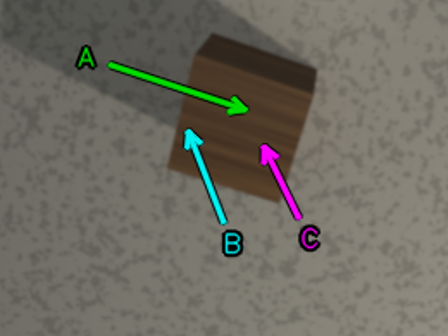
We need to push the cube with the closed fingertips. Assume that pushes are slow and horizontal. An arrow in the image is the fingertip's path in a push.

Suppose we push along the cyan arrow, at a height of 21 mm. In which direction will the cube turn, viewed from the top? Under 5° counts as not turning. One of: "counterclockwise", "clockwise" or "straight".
clockwise

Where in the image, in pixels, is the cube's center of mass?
[245, 116]

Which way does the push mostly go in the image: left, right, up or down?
up

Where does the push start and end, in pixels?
From [223, 222] to [188, 132]
